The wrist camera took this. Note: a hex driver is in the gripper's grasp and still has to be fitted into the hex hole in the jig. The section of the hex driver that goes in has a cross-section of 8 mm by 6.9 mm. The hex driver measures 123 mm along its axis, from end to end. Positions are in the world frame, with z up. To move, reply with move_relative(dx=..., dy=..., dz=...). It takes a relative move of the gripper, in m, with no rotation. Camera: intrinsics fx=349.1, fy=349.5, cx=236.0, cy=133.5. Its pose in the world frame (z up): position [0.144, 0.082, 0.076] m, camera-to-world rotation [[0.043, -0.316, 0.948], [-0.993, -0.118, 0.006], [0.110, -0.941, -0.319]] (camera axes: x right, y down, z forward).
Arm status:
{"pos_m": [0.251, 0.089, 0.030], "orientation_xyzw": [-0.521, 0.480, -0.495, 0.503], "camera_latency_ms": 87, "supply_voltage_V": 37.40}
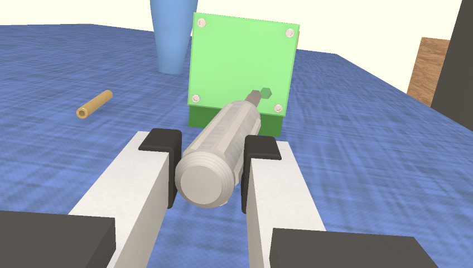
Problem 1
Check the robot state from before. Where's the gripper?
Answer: [0.251, 0.089, 0.030]

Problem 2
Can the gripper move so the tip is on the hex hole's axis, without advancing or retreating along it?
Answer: move_relative(dx=0.000, dy=-0.006, dz=0.001)
